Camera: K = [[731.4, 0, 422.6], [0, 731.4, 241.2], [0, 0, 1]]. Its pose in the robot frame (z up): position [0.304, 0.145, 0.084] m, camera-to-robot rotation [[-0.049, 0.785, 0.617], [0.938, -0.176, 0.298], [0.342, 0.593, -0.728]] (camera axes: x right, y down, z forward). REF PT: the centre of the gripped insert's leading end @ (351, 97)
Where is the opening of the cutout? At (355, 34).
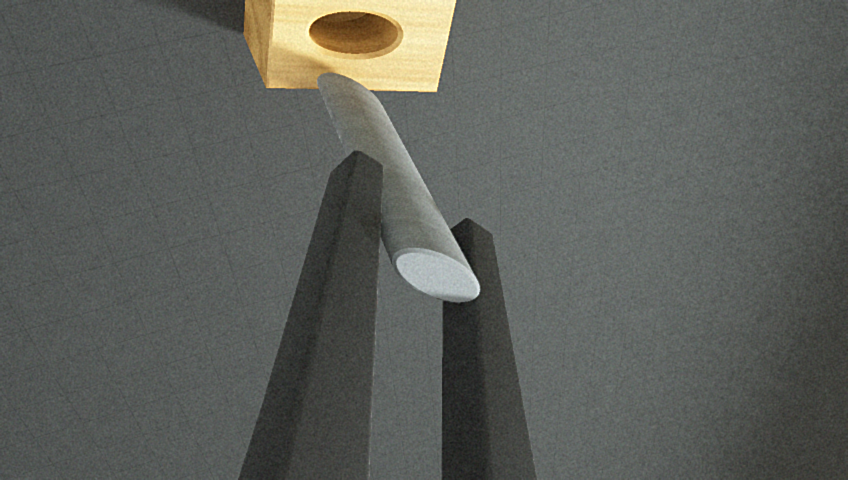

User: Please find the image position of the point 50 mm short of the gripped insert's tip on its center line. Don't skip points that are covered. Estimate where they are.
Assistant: (410, 220)
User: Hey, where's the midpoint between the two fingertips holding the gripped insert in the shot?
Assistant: (415, 200)
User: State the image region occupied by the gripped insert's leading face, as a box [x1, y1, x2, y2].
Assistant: [319, 73, 381, 119]
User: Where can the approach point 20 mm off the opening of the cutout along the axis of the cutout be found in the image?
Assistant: (382, 72)
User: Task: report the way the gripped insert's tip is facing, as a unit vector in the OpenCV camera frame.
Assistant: [-0.29, -0.59, 0.75]
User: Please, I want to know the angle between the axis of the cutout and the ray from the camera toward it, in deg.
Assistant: 27 deg
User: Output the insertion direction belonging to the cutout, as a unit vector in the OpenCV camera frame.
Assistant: [-0.34, -0.59, 0.73]
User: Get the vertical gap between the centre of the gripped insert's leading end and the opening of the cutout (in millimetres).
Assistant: 3.9 mm
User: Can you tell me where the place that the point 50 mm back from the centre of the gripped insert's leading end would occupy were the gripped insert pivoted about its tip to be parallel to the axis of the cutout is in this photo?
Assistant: (425, 220)
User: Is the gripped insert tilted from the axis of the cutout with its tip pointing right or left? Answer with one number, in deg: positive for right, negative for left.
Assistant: 3
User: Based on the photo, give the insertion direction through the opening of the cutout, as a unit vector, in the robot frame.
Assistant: [0.00, 0.00, -1.00]
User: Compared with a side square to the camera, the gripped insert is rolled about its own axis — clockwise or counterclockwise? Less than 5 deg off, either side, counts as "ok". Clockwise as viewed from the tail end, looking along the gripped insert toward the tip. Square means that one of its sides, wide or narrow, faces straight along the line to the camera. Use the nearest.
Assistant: Counterclockwise
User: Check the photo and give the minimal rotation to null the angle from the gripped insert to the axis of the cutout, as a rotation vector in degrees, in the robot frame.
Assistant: [-3, 1, 0]
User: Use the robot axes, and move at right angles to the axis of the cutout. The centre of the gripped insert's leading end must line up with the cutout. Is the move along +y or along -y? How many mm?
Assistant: +y, 2.3 mm
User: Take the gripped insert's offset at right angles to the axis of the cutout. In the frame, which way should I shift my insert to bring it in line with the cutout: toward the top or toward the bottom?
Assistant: top
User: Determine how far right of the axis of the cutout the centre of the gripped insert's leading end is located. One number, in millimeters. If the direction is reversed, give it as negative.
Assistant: -3.0
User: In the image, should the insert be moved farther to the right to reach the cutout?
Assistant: Yes
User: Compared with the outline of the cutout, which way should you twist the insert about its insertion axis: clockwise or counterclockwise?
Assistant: Twist it counterclockwise.
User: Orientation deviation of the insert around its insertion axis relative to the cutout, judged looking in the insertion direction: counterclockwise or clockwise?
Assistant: clockwise
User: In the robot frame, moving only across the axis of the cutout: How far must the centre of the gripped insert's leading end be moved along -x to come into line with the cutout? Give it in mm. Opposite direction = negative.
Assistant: 13.2
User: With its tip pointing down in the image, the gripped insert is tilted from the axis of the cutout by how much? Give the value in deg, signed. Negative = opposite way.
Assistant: 1
